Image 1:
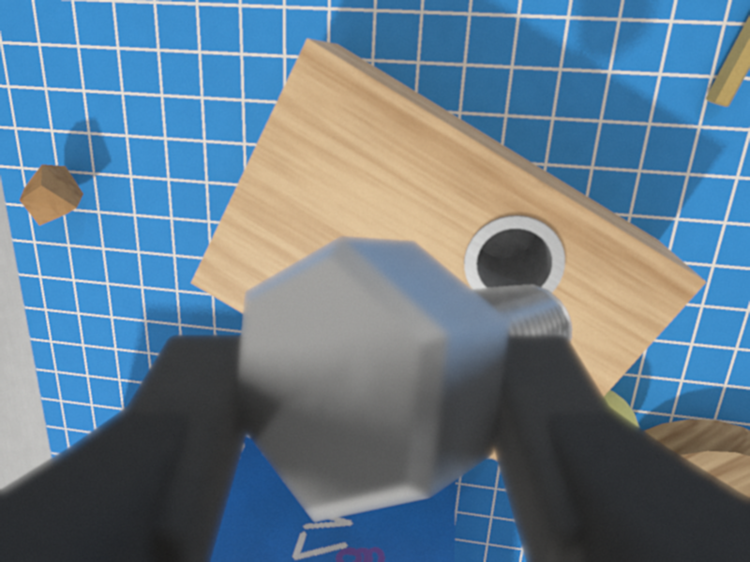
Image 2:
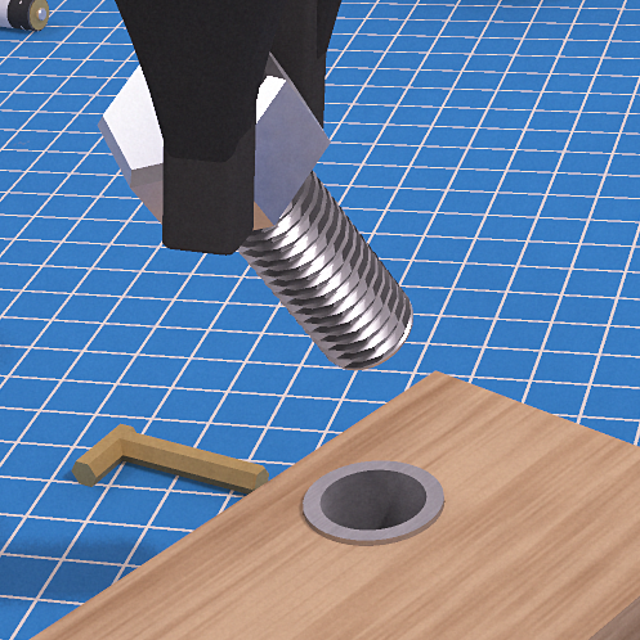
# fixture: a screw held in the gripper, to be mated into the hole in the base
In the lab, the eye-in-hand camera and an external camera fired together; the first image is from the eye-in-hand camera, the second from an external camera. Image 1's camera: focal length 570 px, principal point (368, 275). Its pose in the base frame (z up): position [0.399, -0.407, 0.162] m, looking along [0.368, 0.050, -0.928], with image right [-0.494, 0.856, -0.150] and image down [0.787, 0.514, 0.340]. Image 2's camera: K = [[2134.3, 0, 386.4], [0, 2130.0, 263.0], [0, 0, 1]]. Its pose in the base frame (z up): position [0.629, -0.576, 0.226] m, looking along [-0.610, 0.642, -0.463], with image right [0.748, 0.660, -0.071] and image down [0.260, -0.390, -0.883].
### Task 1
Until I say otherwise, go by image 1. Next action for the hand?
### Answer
Swing the screw's tail end 20.2° to the right and 25.0° further from the camera, pivoting on its tip. Move the screw 1.6 mm nearer to the camera. Then slide it straight in.
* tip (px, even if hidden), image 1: (529, 328)
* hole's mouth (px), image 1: (514, 264)
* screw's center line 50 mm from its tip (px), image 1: (371, 370)
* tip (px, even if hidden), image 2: (368, 328)
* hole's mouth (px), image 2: (373, 499)
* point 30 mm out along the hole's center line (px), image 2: (358, 337)
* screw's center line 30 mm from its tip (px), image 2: (281, 219)
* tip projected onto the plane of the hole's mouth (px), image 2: (383, 499)
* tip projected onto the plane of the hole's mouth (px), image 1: (514, 270)
